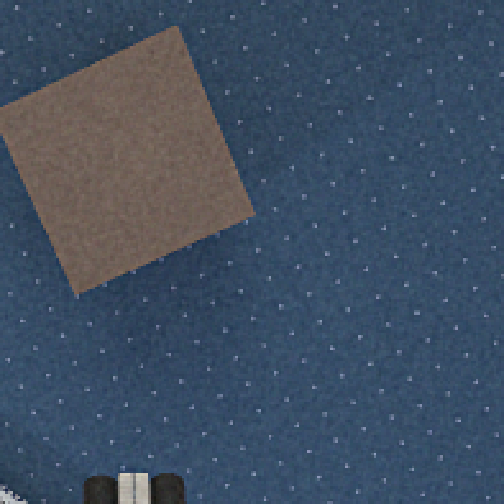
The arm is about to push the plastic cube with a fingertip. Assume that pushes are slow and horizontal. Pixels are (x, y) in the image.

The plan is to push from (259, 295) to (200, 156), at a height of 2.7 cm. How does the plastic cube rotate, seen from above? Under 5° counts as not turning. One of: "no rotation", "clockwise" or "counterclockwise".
counterclockwise
